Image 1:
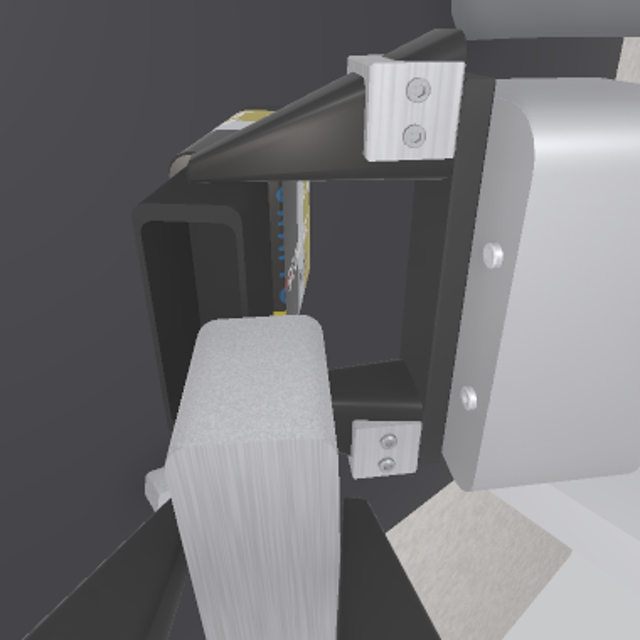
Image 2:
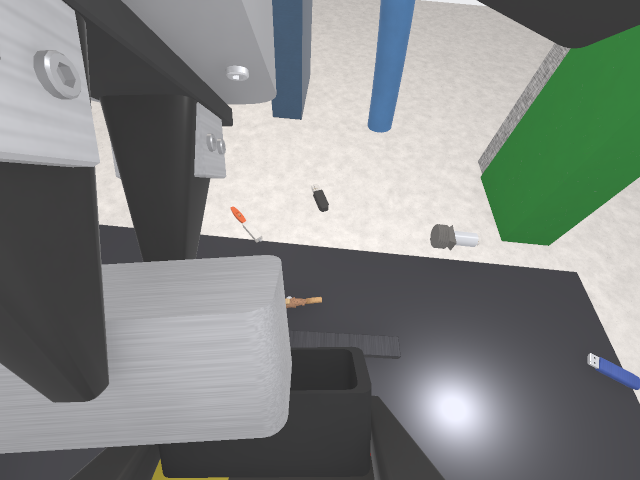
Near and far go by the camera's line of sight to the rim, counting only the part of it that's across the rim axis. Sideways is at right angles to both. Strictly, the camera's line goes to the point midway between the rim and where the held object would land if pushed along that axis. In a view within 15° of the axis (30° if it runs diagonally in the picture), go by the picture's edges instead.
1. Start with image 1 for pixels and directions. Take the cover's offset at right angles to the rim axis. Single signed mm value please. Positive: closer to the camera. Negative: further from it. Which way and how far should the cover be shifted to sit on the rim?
15.1
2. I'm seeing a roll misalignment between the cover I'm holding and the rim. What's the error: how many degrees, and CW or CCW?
2° CCW
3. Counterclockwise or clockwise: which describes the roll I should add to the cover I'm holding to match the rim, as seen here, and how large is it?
Clockwise, 2°.
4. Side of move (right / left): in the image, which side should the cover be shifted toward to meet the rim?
Left
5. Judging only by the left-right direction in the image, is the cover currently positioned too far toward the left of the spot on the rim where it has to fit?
No
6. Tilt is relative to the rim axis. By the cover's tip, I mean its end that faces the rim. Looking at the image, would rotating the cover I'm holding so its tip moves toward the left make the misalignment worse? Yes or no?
Yes
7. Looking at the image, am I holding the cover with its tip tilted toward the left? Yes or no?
Yes
